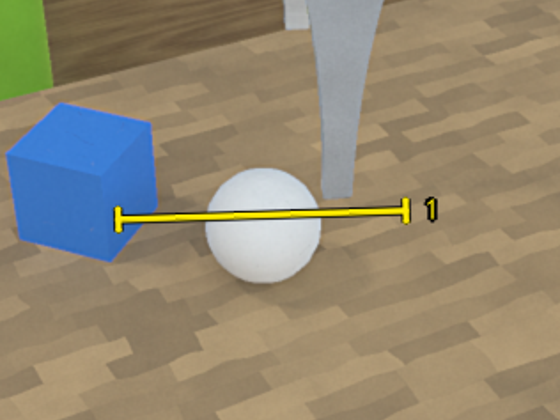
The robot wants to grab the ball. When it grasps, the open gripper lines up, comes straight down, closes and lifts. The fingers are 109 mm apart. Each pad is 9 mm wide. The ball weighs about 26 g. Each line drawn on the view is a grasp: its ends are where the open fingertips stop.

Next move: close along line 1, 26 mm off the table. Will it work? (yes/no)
yes
